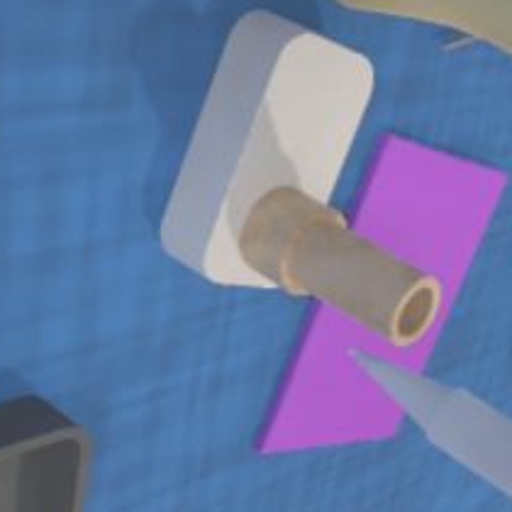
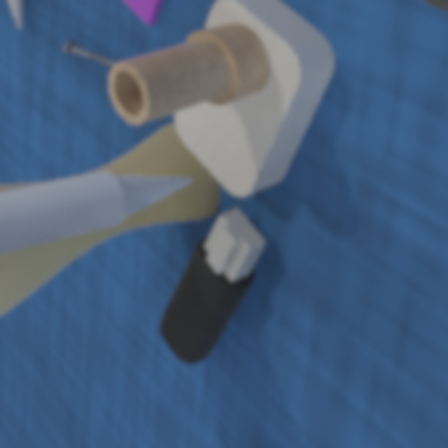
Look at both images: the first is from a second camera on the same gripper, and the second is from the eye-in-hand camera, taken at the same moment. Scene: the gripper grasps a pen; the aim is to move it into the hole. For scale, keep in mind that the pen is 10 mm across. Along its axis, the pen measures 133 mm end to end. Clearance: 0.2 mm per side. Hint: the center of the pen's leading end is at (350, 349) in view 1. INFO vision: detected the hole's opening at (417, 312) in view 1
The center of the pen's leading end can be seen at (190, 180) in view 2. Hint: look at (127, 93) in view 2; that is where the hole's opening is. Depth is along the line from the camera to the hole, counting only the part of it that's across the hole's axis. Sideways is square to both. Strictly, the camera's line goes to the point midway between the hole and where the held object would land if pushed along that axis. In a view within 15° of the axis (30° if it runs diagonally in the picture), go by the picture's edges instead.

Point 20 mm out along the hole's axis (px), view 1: (500, 360)
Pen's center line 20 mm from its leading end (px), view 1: (446, 414)
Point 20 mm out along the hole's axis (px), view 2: (58, 115)
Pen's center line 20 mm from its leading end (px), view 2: (110, 198)
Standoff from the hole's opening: 7.0 mm
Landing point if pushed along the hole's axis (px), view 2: (215, 170)
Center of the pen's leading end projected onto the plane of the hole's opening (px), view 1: (319, 330)

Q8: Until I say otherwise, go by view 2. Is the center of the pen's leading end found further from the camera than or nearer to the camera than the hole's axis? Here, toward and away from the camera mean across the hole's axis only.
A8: Nearer

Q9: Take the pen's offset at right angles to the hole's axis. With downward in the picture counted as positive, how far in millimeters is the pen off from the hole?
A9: +21.1 mm

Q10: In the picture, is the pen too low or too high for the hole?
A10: It's too low in the picture.

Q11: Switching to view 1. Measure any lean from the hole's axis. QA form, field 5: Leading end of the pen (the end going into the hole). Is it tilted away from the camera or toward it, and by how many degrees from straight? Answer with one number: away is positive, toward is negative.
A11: -6.2°

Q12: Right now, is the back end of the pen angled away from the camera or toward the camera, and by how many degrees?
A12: Away from the camera, 6.2 degrees
